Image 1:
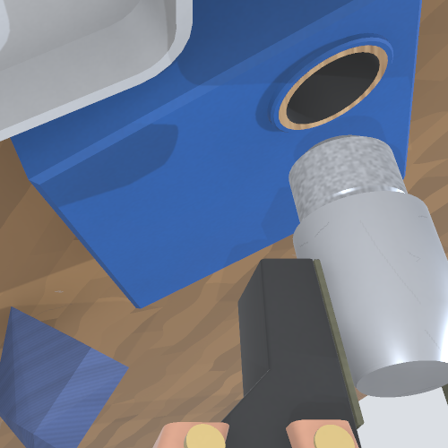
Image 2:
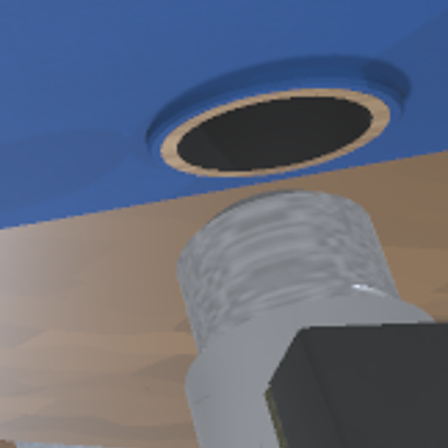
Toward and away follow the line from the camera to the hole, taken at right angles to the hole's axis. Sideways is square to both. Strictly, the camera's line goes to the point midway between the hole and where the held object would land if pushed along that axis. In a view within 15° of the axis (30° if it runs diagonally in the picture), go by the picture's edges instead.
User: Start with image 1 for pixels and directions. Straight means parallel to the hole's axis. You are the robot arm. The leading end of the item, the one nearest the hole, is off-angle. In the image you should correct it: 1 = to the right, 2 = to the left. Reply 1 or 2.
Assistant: 2
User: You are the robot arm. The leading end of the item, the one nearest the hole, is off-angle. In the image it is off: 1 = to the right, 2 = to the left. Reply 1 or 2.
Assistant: 1
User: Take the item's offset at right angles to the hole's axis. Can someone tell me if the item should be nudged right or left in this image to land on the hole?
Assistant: It should be nudged right.
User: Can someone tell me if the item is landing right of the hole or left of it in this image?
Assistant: It's landing left of it.
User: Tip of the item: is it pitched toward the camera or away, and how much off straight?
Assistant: Away, 13°
